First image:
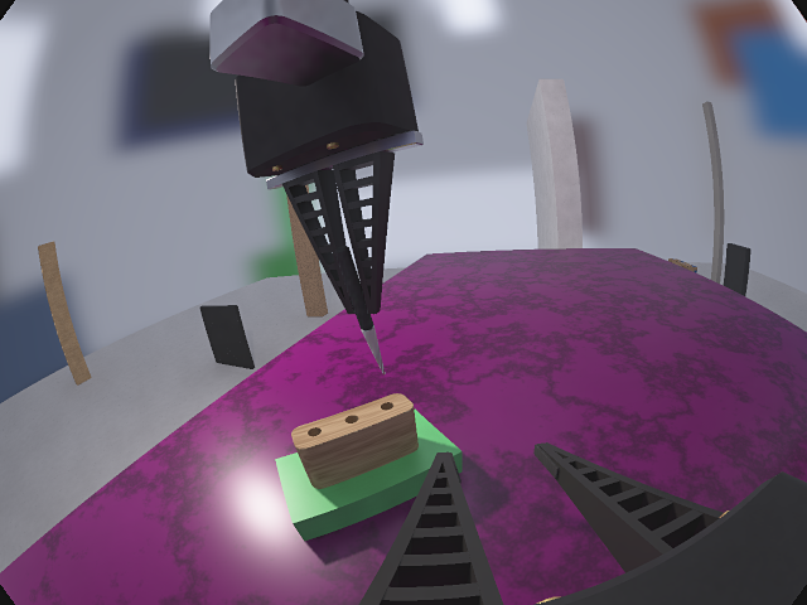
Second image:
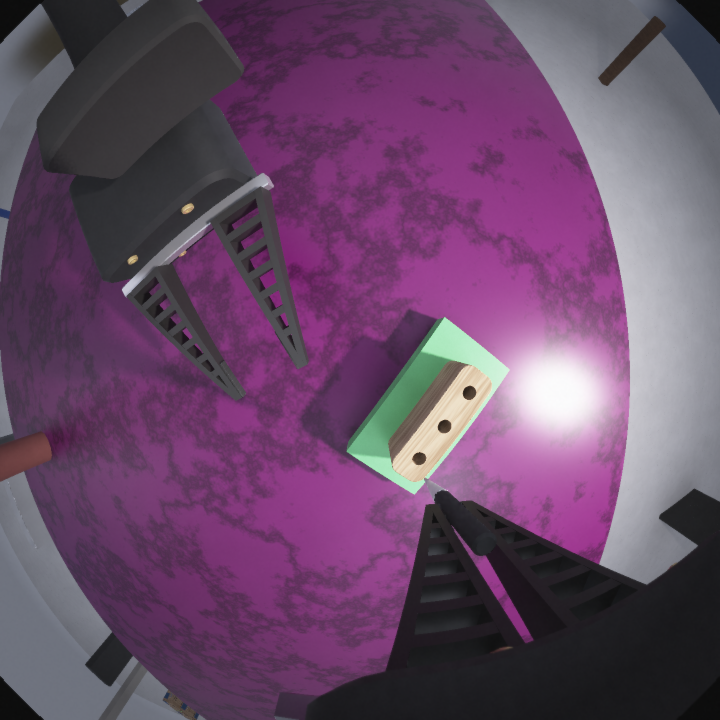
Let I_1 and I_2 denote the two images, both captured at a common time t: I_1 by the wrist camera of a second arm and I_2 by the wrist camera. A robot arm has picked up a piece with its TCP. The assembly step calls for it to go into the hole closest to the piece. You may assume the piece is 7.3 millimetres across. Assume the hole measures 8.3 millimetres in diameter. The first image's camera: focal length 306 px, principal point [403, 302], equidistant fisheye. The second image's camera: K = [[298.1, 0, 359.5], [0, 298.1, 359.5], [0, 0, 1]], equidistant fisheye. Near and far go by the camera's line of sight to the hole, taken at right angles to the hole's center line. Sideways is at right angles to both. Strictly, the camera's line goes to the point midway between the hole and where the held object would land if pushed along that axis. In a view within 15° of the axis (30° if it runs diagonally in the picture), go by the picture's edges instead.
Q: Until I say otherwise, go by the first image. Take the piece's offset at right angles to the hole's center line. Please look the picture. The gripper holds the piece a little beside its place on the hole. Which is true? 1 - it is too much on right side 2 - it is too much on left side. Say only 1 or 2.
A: 1
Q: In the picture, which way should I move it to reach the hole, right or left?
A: left
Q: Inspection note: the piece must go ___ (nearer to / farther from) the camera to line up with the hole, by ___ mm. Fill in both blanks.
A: Nearer to, 1.5 mm
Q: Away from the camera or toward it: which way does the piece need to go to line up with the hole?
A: toward
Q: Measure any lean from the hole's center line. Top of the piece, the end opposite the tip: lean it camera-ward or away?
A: Away
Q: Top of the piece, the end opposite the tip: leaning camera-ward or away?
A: Camera-ward
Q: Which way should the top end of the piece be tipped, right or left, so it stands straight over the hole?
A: It should be tipped right.
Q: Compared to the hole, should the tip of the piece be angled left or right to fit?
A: Left.
